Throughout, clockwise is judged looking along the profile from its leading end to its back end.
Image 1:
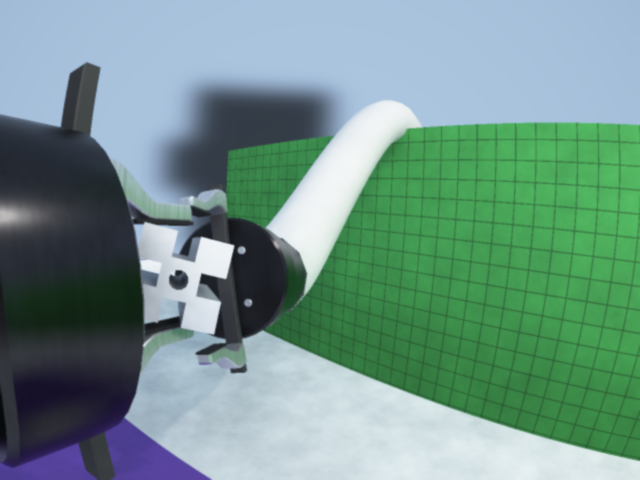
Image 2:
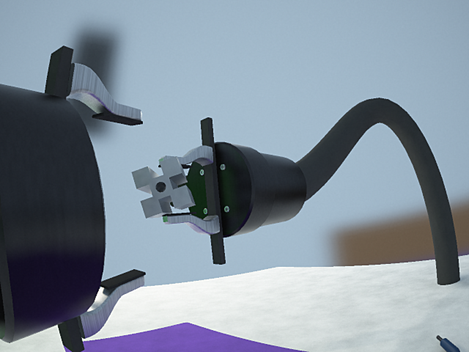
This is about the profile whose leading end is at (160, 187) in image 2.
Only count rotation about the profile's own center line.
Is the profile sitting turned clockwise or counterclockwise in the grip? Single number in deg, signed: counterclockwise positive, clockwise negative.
14
